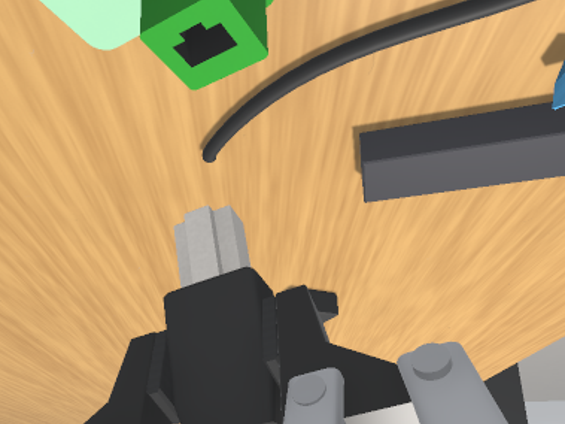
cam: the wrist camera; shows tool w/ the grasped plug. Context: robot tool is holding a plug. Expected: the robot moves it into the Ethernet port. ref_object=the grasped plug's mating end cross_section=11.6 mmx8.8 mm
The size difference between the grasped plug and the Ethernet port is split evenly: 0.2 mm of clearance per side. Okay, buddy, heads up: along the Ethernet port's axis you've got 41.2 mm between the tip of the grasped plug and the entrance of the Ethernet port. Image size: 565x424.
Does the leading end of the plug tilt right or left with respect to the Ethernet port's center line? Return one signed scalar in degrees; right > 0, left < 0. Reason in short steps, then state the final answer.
Leading end at (208, 223)
30 mm back along its center line: (230, 370)
If it were straight, that would be at (209, 378)
The difference has a component of 20.9 px right
At about 5.83 px/mm, that's 20.9 / 5.83 = 3.6 mm
Its tail end leans asin(3.6 / 30) = 7° that way, so its leading end points left
So: -7

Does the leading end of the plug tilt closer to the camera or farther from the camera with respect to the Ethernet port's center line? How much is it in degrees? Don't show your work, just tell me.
7° farther

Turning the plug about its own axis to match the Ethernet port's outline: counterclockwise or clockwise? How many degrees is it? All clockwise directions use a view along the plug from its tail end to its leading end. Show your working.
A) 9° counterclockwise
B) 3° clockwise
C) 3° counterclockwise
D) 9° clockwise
Across its leading end, its midline runs from (181, 233) to (236, 213)
Matched to the Ethernet port, that would run from (184, 235) to (234, 210)
So it's rolled about 9° clockwise
So: A
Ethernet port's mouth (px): (205, 46)
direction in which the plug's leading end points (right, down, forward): [-0.14, -0.90, 0.41]
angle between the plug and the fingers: 24°
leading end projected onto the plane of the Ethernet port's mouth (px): (207, 48)
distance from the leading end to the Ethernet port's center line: 0.8 mm
